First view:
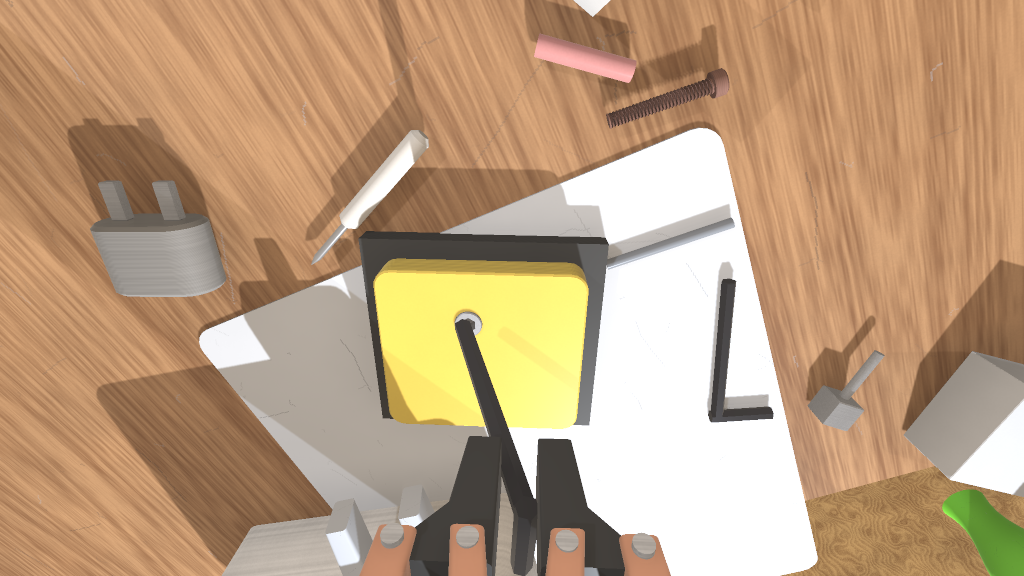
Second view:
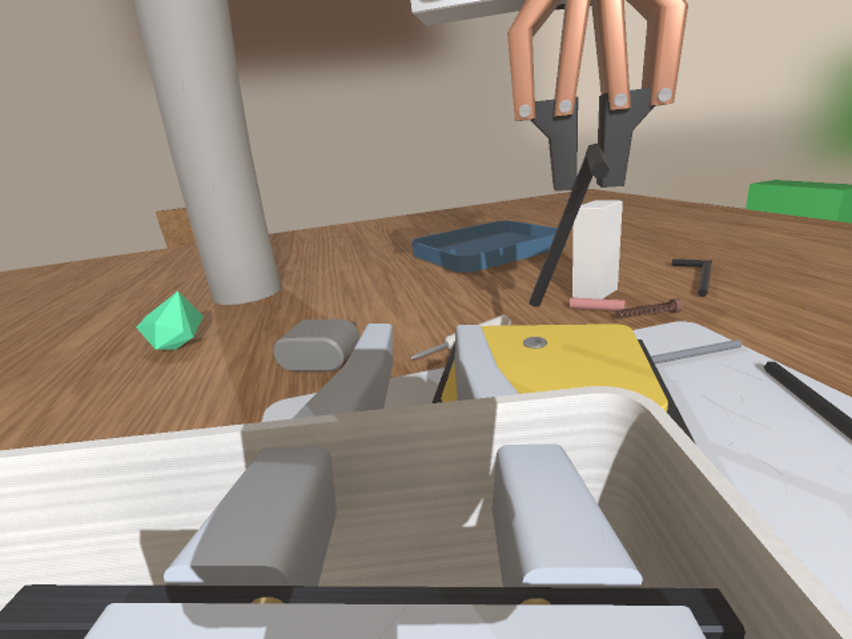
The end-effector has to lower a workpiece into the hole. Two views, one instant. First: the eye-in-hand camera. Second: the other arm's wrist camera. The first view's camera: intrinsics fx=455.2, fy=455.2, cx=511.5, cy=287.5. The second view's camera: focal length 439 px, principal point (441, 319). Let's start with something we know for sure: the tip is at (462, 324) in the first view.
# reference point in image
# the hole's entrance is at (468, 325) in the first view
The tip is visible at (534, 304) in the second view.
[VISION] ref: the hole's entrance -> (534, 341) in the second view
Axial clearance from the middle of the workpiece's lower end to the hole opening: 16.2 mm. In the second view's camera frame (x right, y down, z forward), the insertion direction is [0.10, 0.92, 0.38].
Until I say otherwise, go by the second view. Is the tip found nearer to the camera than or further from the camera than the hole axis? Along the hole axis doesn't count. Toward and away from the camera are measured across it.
further
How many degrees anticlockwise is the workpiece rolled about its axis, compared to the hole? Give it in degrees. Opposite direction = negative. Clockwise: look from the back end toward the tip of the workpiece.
0.0
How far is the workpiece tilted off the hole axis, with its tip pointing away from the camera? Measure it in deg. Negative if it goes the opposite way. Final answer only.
10.9
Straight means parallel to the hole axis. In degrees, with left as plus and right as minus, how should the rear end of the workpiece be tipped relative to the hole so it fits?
+19.2°
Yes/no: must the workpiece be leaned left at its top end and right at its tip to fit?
yes
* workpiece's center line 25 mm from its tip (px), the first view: (477, 371)
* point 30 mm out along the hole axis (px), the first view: (457, 366)
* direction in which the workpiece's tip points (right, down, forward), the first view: [-0.30, -0.56, 0.78]
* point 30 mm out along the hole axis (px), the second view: (533, 283)
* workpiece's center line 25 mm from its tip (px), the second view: (551, 261)
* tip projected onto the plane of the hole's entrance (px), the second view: (534, 333)
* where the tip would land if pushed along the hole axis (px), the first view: (467, 305)
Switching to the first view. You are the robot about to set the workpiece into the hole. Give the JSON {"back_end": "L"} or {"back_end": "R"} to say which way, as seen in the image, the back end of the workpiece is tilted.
{"back_end": "R"}
